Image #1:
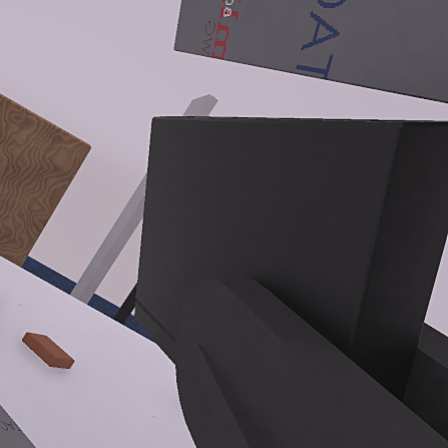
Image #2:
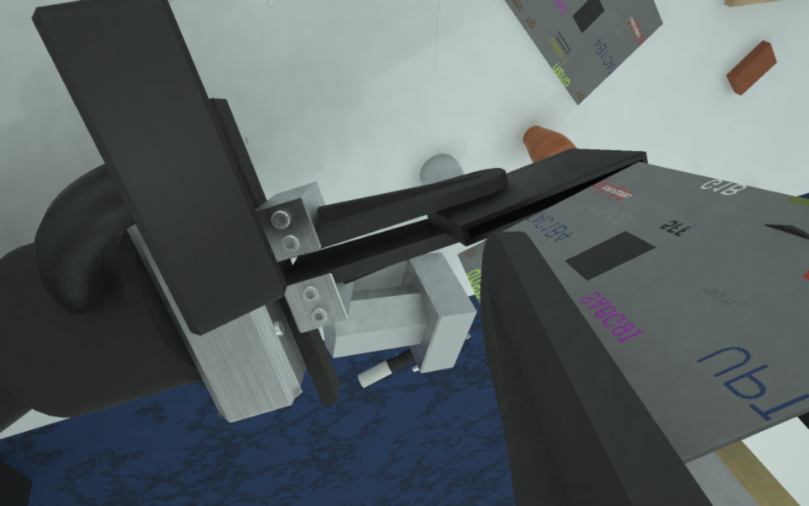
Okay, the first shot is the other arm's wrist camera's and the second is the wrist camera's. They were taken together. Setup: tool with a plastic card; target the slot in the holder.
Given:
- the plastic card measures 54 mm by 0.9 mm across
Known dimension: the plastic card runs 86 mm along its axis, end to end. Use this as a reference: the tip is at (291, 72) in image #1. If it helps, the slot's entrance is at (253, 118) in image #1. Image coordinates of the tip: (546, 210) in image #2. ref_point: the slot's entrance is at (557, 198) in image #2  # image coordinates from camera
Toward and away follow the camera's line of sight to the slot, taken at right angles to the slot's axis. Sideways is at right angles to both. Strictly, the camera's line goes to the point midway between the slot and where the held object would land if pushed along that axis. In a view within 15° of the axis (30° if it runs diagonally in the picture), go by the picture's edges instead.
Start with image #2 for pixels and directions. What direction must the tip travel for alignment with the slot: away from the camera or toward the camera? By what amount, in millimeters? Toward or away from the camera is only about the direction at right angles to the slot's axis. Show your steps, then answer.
Image #2: tip at (546, 210), slot at (557, 198)
Image #1: tip at (291, 72), slot at (253, 118)
Let g be the gap along the axis, d the offset away from image #2's camera, and s the offset downward in image #2
s ≈ 4.0 mm
In image #2 it looks -2.0 mm out along the axis: 0.51 g + 0.86 d - 0.02 s = -2.0
In image #1 it looks 5.1 mm out along the axis: 1.0 g + 0.02 d = 5.1
Solving: g = 5.2 mm, d = -5.3 mm
Final answer: 5.3 mm away
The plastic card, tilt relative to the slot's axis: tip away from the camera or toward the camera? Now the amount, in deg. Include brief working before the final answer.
If it were straight, the plastic card would be seen about 30° from end-on
It's seen about 22° from end-on
Its back end leans 30 - 22 = 8° toward the camera, so its tip points away from the camera
Final answer: 8 deg away
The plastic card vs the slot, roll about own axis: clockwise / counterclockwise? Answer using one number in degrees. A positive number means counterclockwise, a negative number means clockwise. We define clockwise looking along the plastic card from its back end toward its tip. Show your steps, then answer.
Across its tip, its midline runs from (462, 253) to (634, 165)
Matched to the slot, that would run from (456, 240) to (638, 179)
So it's rolled about 9° counterclockwise
Final answer: 9
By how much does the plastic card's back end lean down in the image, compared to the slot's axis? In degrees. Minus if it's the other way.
6
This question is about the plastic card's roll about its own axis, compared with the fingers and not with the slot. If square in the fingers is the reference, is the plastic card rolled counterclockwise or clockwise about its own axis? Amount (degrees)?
27 deg counterclockwise
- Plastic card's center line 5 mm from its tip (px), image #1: (304, 26)
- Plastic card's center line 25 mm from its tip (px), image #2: (582, 234)
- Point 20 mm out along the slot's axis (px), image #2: (600, 208)
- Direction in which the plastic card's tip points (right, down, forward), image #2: [-0.03, -0.30, 0.95]
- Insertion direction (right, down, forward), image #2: [-0.20, -0.24, 0.95]
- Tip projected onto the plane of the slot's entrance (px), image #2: (537, 207)
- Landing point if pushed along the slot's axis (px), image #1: (284, 118)
